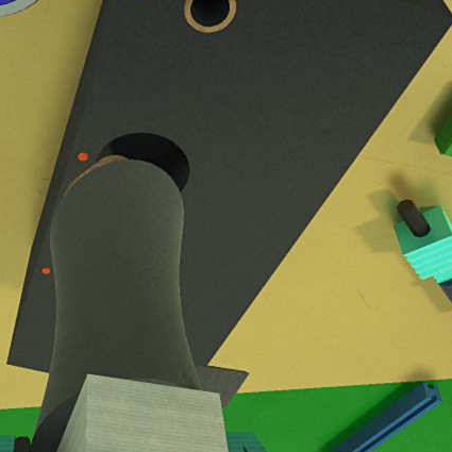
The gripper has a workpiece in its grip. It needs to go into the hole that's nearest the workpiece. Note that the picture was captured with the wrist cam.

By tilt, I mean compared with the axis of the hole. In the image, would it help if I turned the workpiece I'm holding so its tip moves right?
Yes
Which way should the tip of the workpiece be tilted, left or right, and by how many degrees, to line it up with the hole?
Right, 4 degrees
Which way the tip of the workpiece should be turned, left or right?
It should be turned to the right.
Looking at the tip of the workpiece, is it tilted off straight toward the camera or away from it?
Away
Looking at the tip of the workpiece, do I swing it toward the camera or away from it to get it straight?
Toward
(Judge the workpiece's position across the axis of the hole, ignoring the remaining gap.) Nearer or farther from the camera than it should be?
nearer
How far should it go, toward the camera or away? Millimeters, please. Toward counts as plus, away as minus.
-11.3 mm
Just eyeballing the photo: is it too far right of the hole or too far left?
It's too far left.
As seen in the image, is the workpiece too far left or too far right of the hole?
Too far left
